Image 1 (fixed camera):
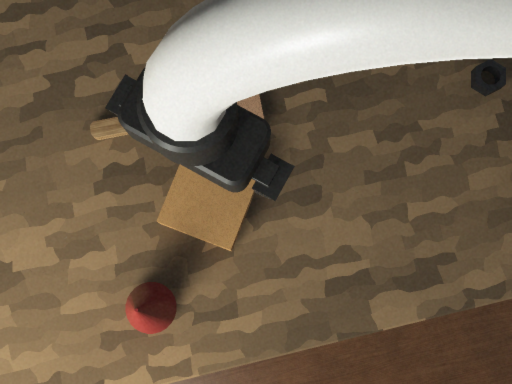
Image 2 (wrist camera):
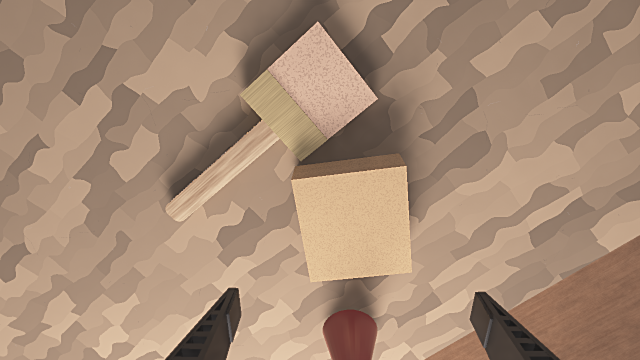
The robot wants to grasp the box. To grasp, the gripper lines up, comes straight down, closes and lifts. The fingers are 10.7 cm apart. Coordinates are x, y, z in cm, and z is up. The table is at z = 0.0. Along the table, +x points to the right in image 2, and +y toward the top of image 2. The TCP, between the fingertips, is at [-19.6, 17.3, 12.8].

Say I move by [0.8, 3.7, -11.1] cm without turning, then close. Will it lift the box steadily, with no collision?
No.

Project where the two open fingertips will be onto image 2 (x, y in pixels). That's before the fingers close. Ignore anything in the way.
[283, 153] and [433, 153]

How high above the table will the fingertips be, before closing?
1.8 cm

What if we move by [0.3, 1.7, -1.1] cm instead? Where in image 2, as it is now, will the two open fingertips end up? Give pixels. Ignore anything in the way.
[249, 257] and [477, 260]

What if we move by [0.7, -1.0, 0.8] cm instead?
[252, 331] and [490, 336]

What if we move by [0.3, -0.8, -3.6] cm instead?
[262, 267] and [451, 269]
